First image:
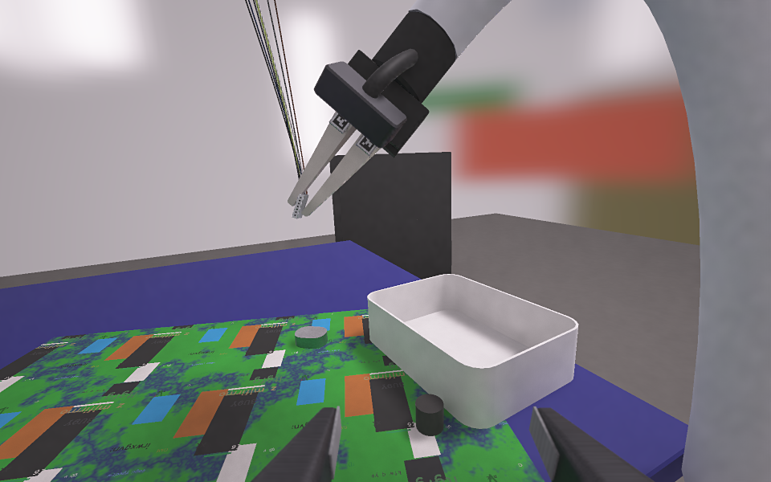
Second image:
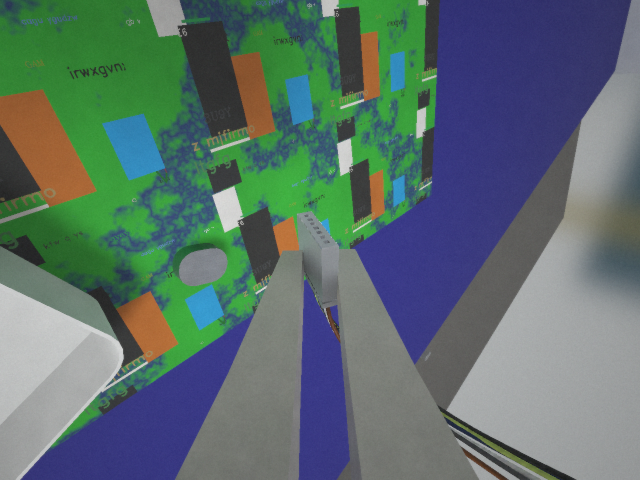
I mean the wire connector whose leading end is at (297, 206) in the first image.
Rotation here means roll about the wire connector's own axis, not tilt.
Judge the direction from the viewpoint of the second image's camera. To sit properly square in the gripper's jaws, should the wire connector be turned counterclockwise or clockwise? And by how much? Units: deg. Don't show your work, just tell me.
clockwise, 20°
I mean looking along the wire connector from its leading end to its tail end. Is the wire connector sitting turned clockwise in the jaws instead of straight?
no
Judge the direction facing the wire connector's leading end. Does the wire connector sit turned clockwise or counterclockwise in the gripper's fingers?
counterclockwise
